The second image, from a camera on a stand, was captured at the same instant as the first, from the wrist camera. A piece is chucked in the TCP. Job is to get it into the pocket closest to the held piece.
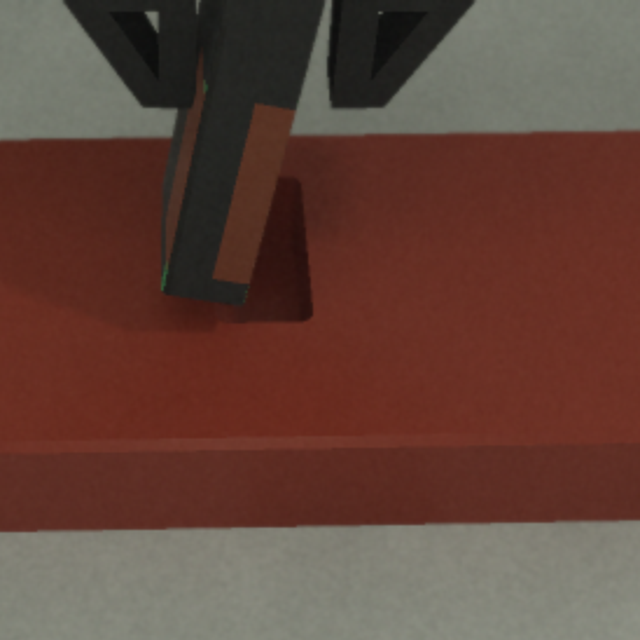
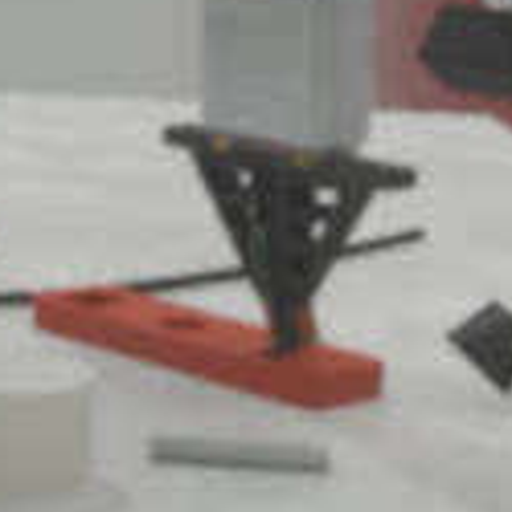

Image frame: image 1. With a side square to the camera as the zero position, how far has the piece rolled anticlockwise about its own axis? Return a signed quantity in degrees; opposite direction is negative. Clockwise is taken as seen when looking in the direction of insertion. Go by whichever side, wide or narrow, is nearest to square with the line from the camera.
8

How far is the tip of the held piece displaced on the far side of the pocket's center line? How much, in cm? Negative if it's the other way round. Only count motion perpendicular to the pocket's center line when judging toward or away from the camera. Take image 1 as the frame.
-0.23

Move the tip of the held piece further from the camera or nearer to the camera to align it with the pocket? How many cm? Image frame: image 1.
further, 0.23 cm

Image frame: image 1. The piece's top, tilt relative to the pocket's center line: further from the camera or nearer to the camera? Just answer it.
further

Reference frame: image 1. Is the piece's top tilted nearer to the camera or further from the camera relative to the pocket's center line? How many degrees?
further, 11 degrees

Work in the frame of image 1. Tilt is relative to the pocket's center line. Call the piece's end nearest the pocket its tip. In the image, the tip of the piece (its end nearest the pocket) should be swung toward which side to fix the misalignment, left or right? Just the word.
right

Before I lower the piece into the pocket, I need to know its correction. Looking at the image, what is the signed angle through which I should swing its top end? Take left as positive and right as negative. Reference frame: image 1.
11°

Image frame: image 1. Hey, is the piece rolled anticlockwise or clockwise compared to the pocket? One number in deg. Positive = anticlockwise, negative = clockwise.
-1

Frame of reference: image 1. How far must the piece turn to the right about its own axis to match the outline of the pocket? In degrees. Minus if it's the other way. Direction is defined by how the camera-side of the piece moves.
1

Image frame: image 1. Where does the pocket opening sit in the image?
(259, 246)

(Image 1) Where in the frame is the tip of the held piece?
(200, 245)

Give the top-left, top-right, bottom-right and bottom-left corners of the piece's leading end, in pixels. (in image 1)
(161, 187), (236, 200), (243, 308), (161, 295)

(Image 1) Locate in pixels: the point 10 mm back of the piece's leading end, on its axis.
(226, 135)

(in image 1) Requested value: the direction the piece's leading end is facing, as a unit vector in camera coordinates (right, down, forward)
[-0.20, 0.67, 0.71]

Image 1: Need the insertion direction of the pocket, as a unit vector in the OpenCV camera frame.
[0.00, 0.53, 0.85]

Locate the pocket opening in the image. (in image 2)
(280, 351)

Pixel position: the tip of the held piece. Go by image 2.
(296, 346)

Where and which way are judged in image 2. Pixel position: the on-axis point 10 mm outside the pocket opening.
(282, 320)

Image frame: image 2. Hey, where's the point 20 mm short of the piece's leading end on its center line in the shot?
(283, 285)

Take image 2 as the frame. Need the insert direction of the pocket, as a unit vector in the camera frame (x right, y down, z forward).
[-0.07, 0.98, 0.18]

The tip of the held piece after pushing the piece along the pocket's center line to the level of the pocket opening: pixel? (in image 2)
(296, 353)

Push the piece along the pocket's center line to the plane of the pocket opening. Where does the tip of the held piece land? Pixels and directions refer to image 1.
(200, 264)
